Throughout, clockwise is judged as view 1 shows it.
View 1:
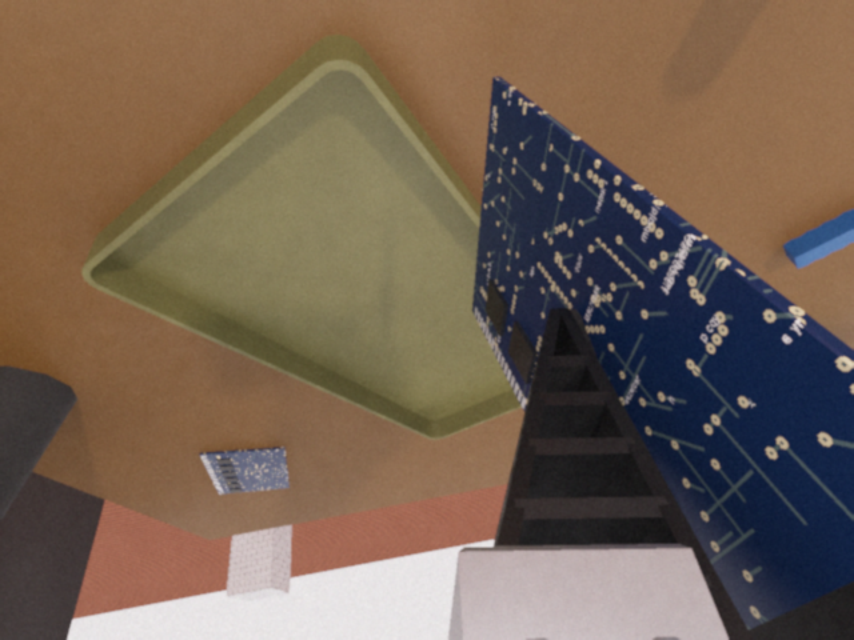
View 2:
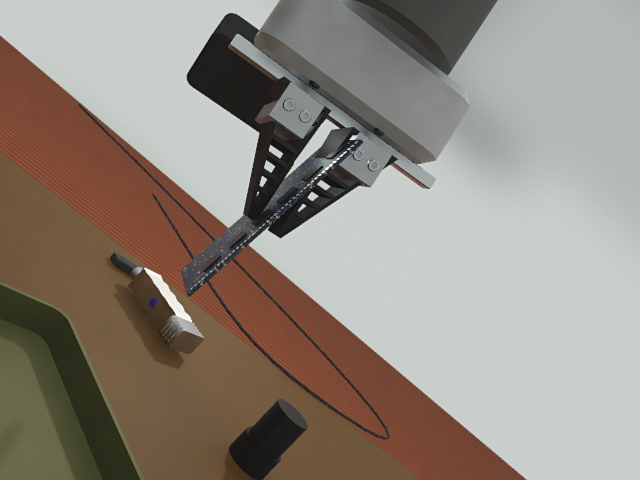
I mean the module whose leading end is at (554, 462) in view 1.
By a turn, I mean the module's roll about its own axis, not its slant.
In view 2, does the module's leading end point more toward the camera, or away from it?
toward
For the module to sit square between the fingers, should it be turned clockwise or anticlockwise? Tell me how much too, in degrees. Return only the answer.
clockwise, 15°
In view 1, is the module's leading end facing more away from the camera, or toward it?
away
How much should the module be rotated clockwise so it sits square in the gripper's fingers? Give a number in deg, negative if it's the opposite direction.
+15
